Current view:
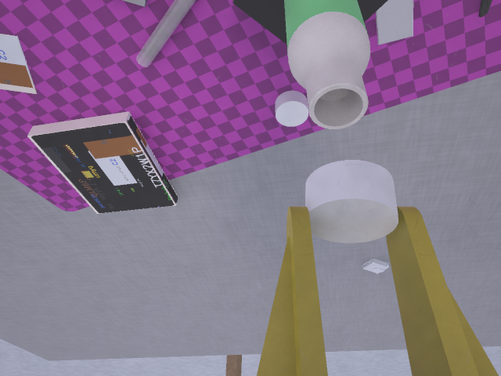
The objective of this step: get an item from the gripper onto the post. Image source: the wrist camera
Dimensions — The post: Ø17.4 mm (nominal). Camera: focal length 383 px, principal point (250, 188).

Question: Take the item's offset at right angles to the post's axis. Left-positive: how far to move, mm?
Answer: -1 mm
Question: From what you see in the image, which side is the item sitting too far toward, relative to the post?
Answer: The left
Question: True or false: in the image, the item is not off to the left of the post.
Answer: False
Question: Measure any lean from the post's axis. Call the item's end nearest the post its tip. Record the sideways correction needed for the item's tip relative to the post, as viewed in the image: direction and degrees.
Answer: Left, 5°
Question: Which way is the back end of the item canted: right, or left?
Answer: It's canted left.
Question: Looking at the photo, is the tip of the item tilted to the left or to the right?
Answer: To the right.
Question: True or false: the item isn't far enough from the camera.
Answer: False
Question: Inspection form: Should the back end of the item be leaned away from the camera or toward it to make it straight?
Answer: The back end should be leaned 3° toward the camera.
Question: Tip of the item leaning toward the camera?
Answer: Yes
